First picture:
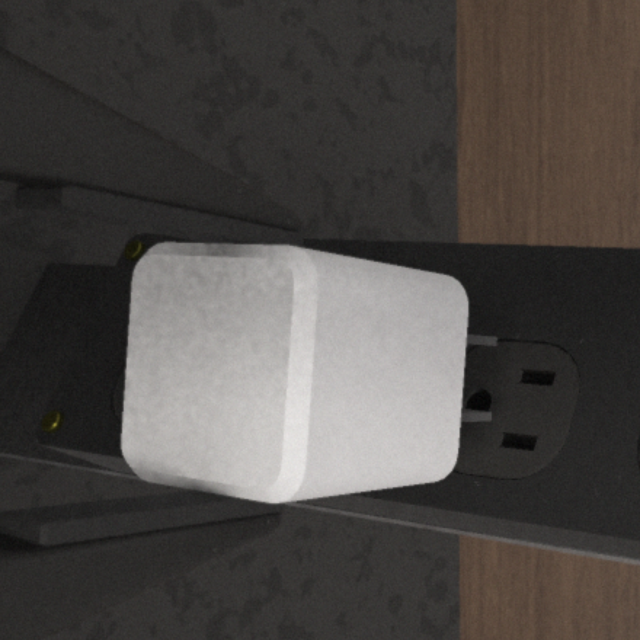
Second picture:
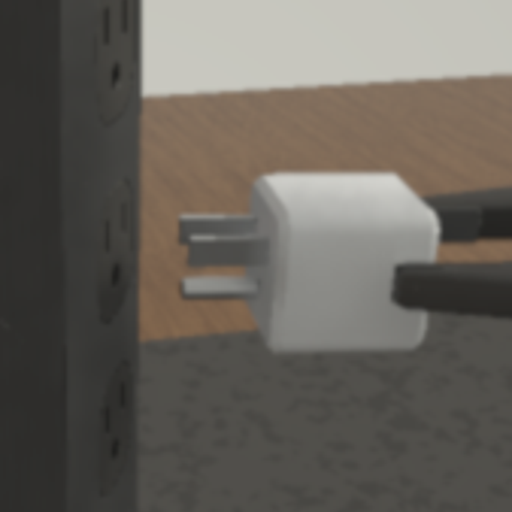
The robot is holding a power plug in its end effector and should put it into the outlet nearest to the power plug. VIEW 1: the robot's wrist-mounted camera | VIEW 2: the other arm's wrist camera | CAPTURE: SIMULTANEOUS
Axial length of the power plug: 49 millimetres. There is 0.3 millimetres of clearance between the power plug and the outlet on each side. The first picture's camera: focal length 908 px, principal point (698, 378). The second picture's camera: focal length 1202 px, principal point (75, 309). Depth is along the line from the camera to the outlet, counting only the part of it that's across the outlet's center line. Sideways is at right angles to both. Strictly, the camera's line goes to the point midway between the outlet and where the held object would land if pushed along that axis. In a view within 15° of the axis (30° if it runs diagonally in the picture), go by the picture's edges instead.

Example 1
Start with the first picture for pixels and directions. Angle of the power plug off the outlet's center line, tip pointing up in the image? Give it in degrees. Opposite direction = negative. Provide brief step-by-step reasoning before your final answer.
Tip at (455, 375)
30 mm back along its center line: (323, 371)
If it were straight, that would be at (343, 294)
The difference has a component of 74.2 px down in the image
At about 7.09 px/mm, that's 74.2 / 7.09 = 10.5 mm
Its tail end leans asin(10.5 / 30) = 20° that way, so its tip points up in the image
Answer: 20

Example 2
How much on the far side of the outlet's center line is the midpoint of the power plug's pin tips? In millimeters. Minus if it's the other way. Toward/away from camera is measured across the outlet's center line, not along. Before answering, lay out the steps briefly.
The first picture: tip at (455, 375), outlet at (503, 406)
The second picture: tip at (181, 263), outlet at (115, 251)
Let g be the gap along the axis, d the offset away from the first picture's camera, and s the offset downward in the first picture
s ≈ 0.5 mm
In the first picture it looks 9.7 mm out along the axis: 0.6 g + 0.8 d = 9.7
In the second picture it looks 14.2 mm out along the axis: 0.97 g - 0.01 d + 0.26 s = 14.2
Solving: g = 14.5 mm, d = 1.2 mm
Answer: 1.2
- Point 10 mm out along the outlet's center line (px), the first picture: (475, 386)
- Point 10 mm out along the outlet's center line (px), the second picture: (161, 255)
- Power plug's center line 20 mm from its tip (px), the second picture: (275, 262)
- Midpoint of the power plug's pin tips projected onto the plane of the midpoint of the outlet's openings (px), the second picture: (115, 256)
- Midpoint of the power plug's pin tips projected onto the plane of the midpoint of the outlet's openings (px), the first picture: (497, 405)
